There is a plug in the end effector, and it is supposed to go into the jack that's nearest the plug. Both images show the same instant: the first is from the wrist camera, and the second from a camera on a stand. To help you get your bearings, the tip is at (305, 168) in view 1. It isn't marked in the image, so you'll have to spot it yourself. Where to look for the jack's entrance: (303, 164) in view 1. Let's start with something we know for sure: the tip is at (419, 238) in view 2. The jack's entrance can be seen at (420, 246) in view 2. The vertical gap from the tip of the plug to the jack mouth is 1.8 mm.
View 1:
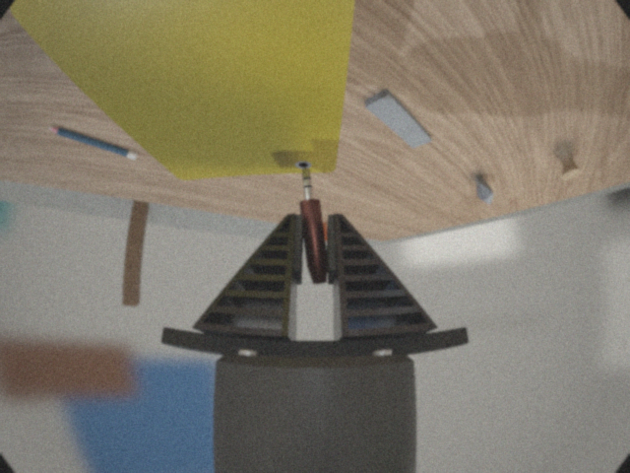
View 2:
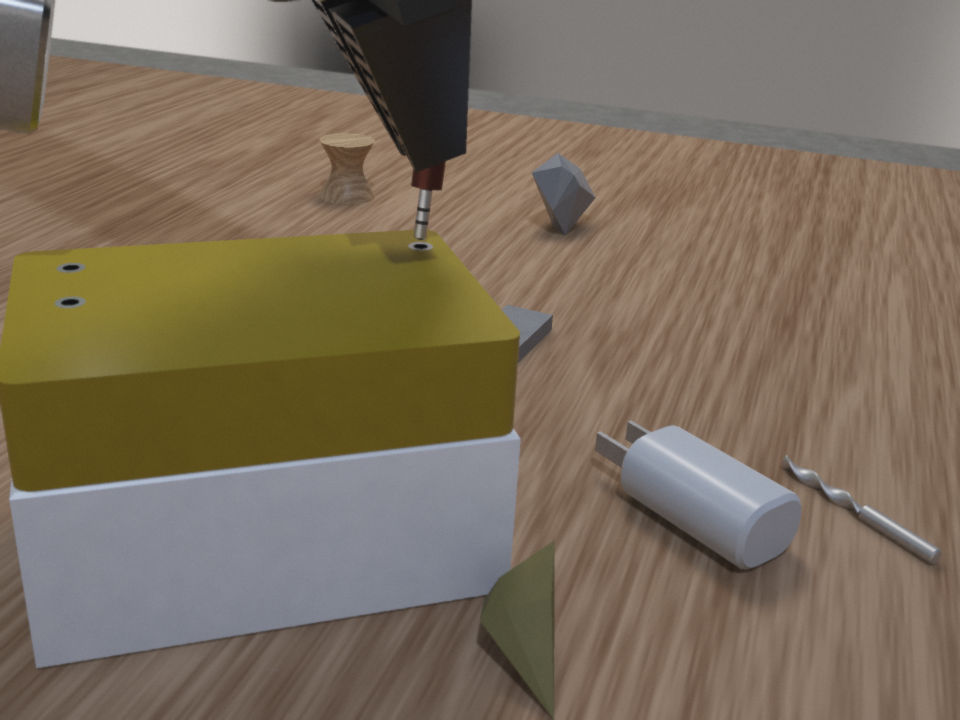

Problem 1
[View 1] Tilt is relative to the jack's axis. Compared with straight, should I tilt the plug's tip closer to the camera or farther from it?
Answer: Farther from the camera.
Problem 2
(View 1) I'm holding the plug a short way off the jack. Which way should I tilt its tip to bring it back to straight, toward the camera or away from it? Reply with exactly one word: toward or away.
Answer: away
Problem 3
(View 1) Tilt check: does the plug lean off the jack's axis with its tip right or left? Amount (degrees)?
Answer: 8° left
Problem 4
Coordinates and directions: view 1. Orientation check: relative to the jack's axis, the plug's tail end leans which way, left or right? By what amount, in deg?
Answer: 8° right
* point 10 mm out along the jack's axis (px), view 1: (302, 186)
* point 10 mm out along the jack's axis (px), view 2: (421, 211)
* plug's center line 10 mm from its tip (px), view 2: (424, 202)
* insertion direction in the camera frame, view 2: [-0.05, 0.90, 0.43]
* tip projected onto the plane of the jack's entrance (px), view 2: (419, 245)
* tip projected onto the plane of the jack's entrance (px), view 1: (305, 164)
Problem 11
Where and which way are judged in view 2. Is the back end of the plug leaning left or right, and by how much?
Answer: Right, 6°
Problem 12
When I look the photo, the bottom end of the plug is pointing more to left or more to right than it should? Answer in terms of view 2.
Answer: left
